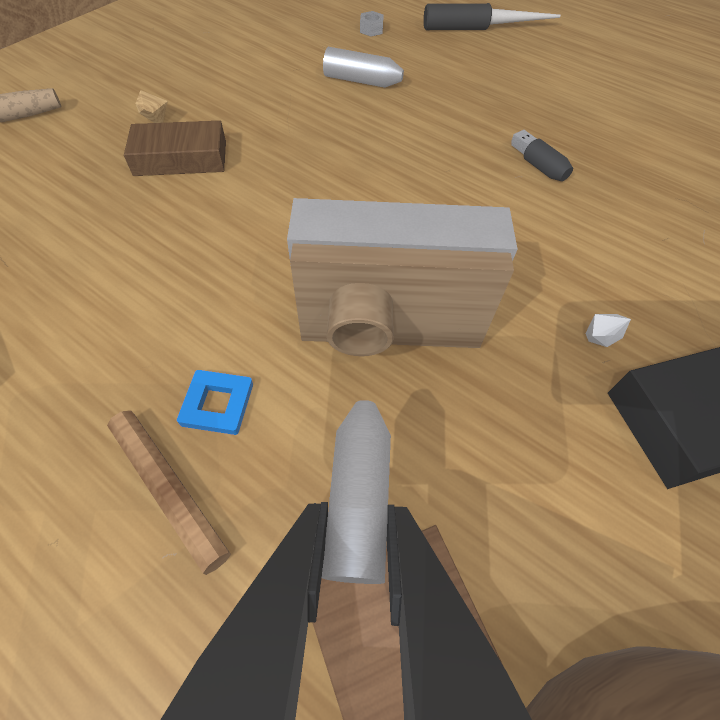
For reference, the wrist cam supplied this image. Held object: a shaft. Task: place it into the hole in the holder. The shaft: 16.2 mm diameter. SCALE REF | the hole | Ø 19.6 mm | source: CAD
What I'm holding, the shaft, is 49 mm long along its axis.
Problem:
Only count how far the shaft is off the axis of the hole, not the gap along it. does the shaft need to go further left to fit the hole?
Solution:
yes

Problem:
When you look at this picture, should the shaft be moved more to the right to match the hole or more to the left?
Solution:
left

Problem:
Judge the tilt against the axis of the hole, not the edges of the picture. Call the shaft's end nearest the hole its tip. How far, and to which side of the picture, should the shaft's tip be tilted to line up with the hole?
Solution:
2° to the left

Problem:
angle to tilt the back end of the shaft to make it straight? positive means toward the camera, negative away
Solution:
+2°

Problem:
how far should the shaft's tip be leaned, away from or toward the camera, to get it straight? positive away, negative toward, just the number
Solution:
+2°

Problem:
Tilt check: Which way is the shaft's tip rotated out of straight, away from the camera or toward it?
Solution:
The tip is rotated 2° toward the camera.

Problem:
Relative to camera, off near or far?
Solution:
Near
